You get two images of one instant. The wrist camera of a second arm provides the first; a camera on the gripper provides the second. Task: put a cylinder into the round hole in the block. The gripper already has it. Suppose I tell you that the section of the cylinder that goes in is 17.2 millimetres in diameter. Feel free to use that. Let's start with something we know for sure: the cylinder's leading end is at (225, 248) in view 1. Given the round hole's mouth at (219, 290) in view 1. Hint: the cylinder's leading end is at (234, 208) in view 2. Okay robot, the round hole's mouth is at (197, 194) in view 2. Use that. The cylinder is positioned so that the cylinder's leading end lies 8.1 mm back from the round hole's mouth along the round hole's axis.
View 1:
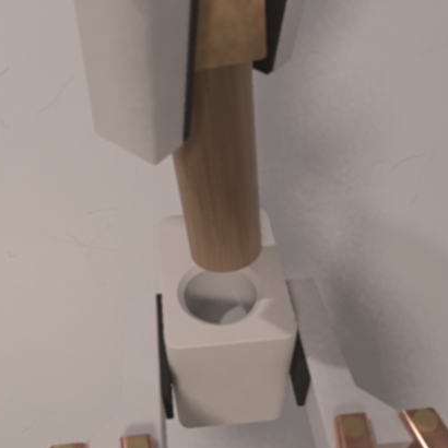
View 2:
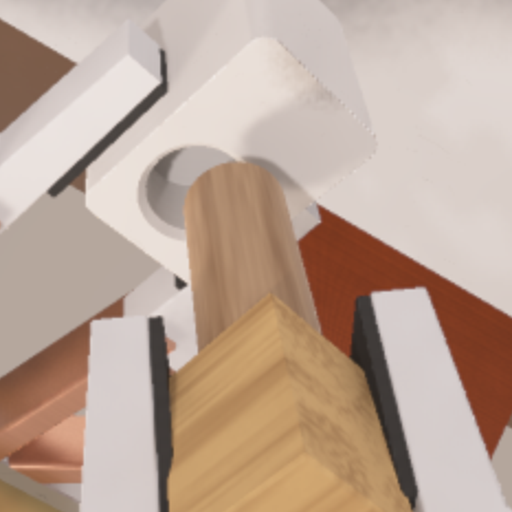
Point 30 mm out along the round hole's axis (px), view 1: (218, 192)
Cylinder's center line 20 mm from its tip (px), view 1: (217, 175)
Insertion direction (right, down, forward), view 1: [0.05, 0.63, 0.78]
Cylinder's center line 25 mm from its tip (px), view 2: (249, 290)
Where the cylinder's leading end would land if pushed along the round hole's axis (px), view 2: (231, 180)
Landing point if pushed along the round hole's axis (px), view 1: (225, 271)
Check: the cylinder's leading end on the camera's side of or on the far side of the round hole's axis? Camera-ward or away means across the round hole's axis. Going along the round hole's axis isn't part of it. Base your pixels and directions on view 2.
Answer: Camera's side
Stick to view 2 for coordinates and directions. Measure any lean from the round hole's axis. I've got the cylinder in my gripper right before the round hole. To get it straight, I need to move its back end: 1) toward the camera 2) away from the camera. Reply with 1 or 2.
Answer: 2
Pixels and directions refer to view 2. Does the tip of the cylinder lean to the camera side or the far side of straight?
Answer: It leans to the far side, by 7°.
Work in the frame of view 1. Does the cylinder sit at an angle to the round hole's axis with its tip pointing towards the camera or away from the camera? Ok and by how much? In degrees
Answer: Towards, 5 degrees
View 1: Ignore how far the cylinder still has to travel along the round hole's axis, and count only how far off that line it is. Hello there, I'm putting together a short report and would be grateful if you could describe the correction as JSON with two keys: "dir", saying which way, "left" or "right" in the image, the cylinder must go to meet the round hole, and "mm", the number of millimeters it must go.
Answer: {"dir": "left", "mm": 1.5}
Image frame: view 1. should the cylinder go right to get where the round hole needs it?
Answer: no
